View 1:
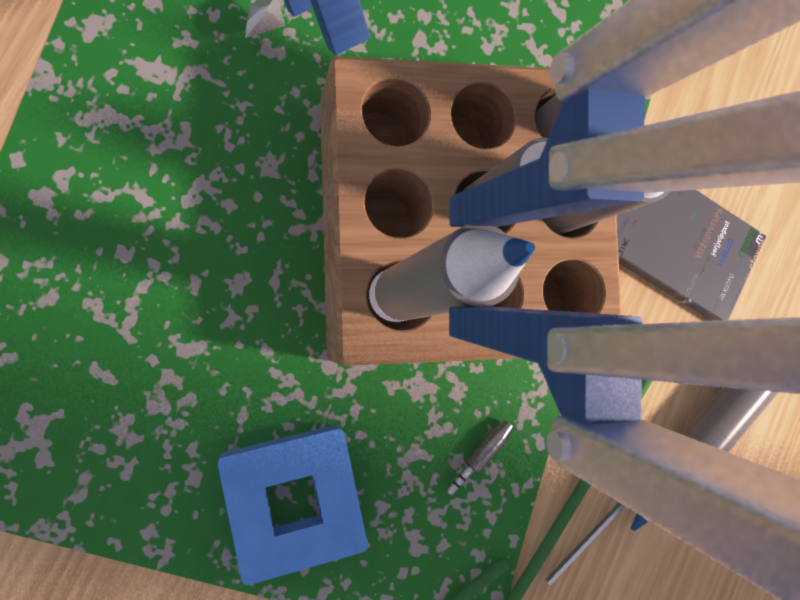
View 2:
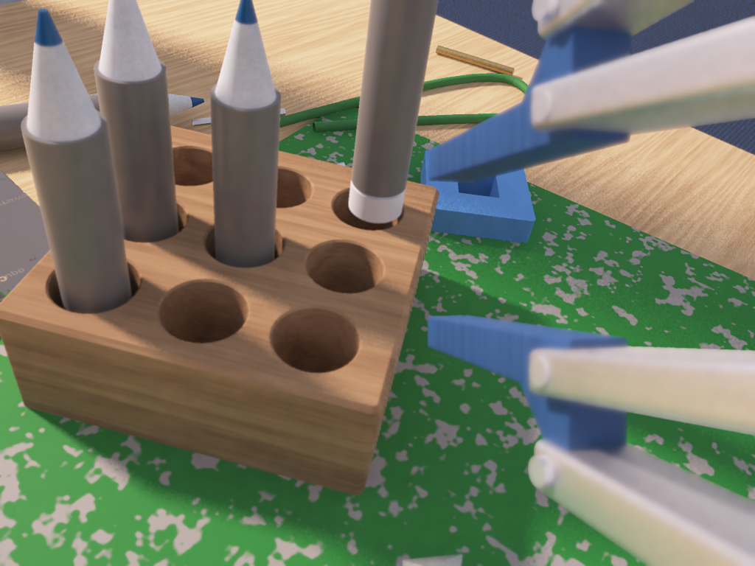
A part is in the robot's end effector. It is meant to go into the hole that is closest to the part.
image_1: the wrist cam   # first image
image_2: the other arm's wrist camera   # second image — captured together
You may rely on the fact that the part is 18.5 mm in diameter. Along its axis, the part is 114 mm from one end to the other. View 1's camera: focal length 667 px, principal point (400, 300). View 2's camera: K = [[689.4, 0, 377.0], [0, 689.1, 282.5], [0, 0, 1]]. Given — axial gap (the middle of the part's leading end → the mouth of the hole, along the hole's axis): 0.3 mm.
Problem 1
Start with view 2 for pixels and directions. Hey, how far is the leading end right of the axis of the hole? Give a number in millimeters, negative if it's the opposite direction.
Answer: 2.5
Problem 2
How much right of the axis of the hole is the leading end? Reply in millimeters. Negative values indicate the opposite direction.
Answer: 2.5
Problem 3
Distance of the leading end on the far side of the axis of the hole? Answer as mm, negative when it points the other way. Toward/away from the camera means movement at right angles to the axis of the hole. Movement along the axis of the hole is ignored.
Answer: -0.4
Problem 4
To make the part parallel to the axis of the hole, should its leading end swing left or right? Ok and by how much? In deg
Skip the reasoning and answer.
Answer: Left, 1 deg
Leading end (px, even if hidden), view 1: (395, 295)
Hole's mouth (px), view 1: (402, 295)
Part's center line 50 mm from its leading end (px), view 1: (434, 281)
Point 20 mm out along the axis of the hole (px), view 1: (415, 291)
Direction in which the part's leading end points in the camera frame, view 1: [-0.22, 0.07, 0.97]
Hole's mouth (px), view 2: (367, 207)
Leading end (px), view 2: (375, 208)
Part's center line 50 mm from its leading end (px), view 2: (394, 73)
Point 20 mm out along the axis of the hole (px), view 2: (375, 158)
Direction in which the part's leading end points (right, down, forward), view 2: [-0.12, 0.73, 0.67]
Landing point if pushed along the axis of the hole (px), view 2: (374, 209)
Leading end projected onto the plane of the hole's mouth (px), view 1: (394, 295)
